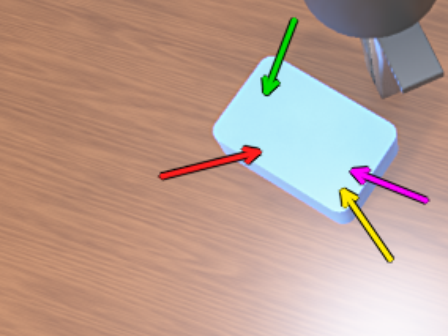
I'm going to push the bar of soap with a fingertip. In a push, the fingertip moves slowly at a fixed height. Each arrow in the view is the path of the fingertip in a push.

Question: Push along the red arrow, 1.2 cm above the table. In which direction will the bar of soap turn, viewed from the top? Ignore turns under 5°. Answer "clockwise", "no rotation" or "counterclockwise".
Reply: clockwise
